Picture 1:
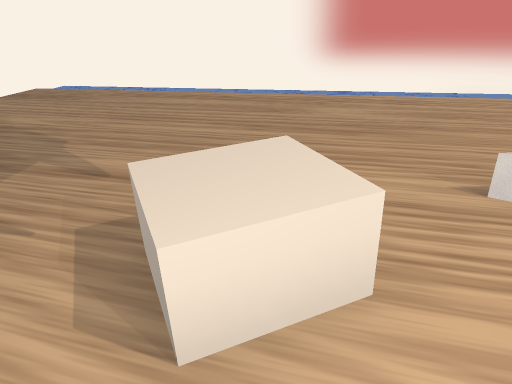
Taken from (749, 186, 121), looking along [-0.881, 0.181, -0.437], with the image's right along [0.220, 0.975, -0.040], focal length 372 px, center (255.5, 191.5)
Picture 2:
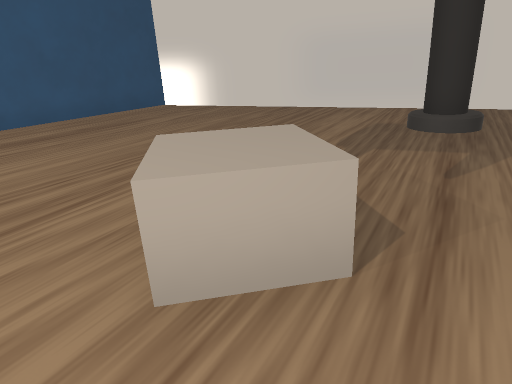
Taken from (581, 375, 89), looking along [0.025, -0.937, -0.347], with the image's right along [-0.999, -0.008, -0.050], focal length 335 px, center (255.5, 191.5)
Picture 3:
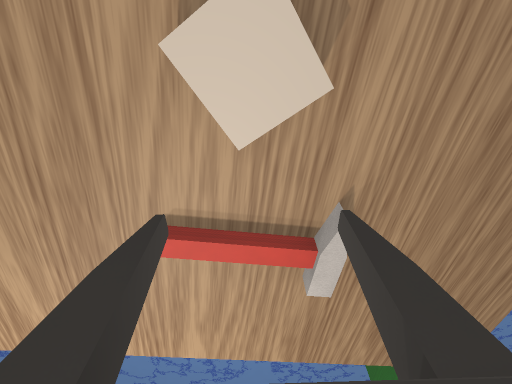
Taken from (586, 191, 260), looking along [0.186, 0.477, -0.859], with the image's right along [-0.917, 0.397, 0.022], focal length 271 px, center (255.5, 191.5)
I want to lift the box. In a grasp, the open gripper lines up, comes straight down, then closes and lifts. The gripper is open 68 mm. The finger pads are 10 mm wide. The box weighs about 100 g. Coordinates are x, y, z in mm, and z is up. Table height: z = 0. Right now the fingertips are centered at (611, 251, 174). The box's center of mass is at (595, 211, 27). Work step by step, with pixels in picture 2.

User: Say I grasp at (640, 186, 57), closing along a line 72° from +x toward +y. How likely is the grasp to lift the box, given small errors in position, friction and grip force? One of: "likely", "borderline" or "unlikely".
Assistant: Open fingertips: (117, 146) and (188, 123)
Their height above the table: 57 mm
Way in: clear.
Between the pads: nothing. They close 3 mm short of it.
Answer: unlikely
